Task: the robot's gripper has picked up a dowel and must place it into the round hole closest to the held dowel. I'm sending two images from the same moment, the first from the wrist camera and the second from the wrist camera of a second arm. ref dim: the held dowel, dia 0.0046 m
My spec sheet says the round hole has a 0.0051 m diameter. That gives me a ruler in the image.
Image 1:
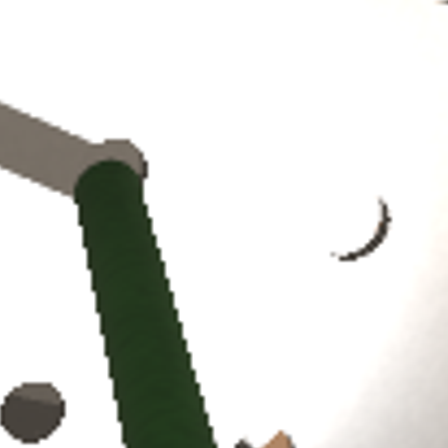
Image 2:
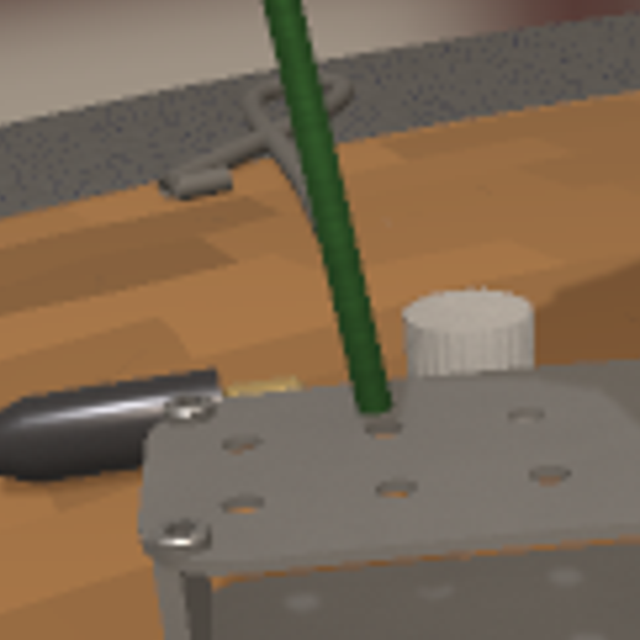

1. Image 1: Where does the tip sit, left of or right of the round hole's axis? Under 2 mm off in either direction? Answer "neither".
neither
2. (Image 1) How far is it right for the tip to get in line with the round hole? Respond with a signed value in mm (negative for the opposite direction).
0.8
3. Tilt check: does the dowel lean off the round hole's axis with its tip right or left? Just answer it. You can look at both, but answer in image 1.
Right
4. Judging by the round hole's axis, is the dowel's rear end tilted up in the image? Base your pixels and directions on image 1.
No
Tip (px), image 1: [107, 191]
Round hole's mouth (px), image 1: [112, 173]
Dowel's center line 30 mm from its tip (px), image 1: [150, 366]
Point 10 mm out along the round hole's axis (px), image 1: [149, 208]
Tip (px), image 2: [375, 409]
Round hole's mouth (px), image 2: [384, 428]
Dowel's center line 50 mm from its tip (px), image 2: [287, 23]
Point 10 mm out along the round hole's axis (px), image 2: [378, 355]
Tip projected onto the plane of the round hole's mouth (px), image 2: [377, 427]
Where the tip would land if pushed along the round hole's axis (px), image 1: [99, 183]
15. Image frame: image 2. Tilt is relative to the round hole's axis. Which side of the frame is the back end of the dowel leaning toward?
Left
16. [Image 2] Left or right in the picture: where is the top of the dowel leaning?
Left
